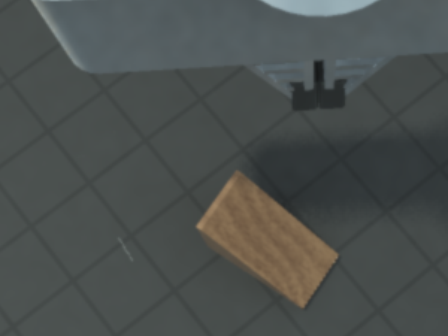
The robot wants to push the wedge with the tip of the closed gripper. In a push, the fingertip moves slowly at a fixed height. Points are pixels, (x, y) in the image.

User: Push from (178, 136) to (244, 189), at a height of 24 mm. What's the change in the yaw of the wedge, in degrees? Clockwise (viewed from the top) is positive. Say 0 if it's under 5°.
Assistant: 26

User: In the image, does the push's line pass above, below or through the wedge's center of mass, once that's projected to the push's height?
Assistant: Above it

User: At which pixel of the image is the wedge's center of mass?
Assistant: (258, 236)

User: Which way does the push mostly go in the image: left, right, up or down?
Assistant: right
